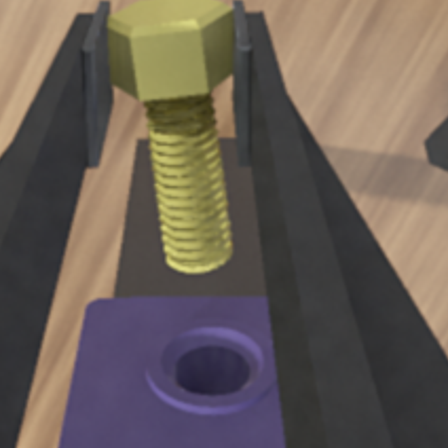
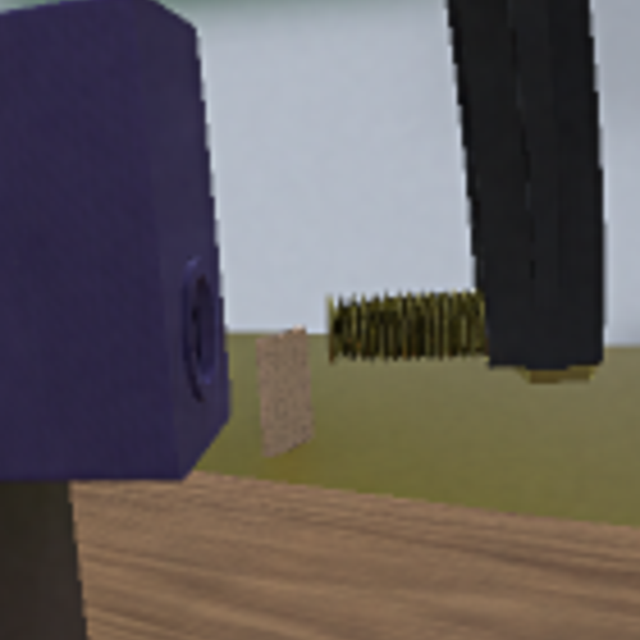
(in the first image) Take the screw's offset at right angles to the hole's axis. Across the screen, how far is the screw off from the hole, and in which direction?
2 mm to the left
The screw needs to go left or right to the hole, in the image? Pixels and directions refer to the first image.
Right
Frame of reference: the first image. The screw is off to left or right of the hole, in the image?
Left
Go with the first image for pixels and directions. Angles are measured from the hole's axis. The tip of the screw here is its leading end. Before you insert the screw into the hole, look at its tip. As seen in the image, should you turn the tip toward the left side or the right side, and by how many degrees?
The left side, 7 degrees
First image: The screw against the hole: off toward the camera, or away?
away
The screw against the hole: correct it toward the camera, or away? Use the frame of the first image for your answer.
toward the camera
